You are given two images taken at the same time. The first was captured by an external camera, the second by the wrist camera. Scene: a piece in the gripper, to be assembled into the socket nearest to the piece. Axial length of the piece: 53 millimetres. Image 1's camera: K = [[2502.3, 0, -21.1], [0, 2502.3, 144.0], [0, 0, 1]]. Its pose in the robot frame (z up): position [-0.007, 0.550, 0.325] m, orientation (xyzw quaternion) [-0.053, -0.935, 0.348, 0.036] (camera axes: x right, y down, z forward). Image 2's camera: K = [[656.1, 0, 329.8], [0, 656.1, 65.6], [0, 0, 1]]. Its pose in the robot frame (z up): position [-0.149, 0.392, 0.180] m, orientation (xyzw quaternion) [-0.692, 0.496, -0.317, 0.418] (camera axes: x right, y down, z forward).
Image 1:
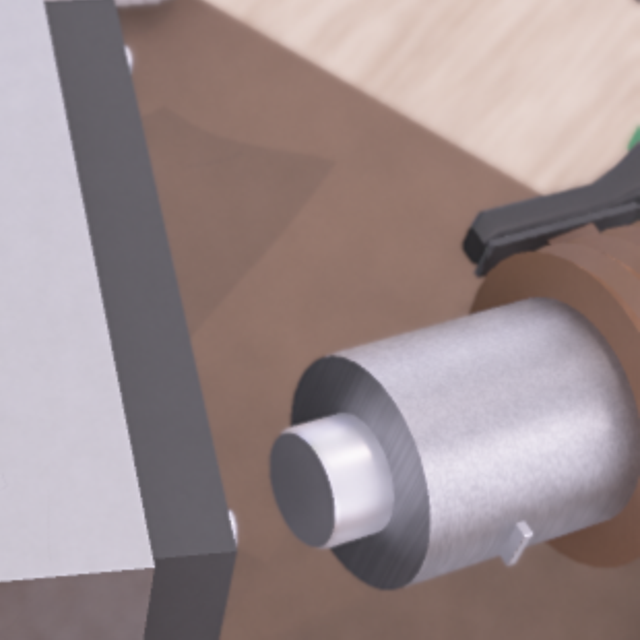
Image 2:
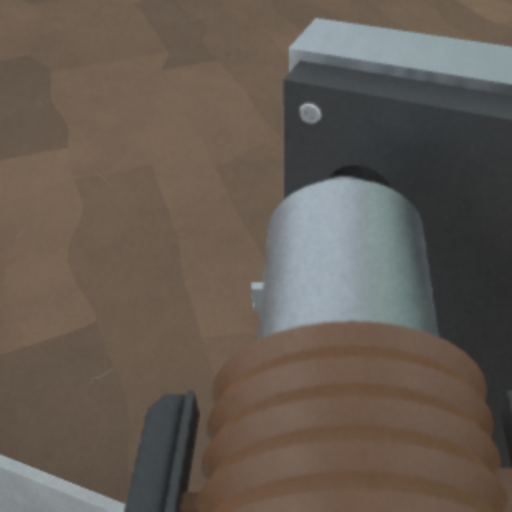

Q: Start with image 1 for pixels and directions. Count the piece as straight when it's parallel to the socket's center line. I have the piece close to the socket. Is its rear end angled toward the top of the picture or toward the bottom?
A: Top

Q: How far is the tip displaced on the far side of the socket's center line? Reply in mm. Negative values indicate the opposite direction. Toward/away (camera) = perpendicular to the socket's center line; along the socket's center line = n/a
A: -5.7

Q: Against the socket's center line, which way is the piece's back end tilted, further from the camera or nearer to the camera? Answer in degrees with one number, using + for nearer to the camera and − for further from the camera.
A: -17.3

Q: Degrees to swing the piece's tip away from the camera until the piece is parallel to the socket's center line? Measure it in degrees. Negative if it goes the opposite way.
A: 17.3

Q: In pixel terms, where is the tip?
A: (301, 489)

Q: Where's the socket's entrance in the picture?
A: (186, 536)

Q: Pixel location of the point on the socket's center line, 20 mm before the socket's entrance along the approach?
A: (374, 518)

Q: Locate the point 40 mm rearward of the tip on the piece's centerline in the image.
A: (609, 396)

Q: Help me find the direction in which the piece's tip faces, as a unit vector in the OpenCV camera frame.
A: [-0.89, 0.20, -0.41]

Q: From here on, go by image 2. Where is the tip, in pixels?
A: (344, 202)

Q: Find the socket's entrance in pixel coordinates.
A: (360, 194)

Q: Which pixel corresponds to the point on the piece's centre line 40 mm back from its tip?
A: (350, 452)

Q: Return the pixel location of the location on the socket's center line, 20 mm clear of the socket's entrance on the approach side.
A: (327, 267)

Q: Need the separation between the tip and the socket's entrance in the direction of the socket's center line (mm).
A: 11.3 mm

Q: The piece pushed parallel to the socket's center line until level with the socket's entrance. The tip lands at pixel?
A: (362, 165)

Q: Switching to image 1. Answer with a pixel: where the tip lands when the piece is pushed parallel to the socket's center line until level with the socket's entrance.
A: (192, 499)
